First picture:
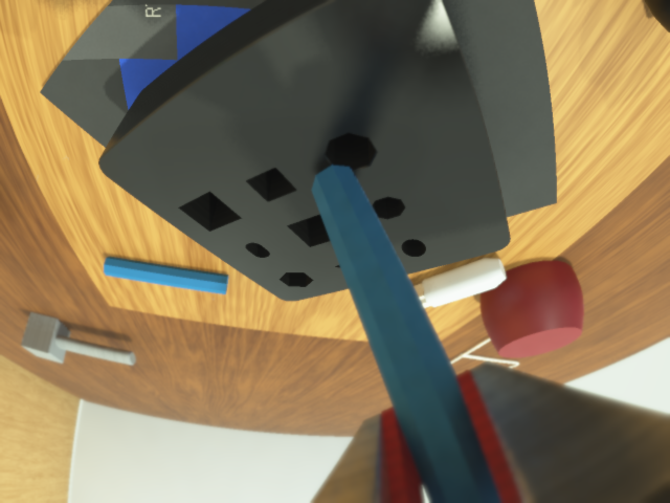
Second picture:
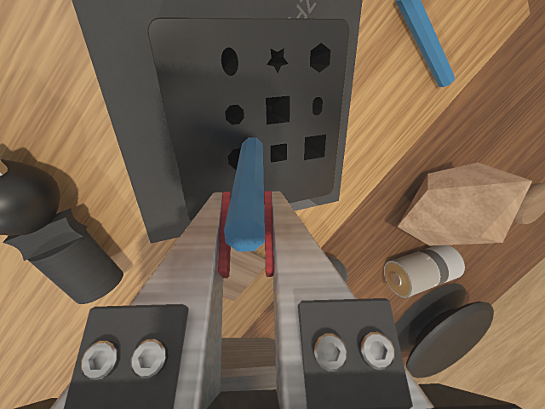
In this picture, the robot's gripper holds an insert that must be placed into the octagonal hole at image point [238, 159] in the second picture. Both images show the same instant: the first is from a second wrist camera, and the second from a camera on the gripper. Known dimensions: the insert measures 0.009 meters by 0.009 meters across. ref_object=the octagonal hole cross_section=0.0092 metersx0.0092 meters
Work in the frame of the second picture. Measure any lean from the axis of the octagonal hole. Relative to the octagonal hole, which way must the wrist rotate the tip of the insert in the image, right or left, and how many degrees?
Left, 18.5 degrees
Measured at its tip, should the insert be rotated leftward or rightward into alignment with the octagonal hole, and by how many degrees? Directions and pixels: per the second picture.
Leftward, 18.5°
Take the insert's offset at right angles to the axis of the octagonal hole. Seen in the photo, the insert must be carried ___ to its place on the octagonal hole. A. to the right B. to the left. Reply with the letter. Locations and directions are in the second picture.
B
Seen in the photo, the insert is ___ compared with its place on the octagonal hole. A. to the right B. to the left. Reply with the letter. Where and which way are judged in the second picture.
A
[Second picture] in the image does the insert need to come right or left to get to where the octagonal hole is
left
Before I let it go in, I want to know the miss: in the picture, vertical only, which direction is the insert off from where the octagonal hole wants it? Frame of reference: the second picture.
Up
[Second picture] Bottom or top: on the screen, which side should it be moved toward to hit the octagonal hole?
bottom
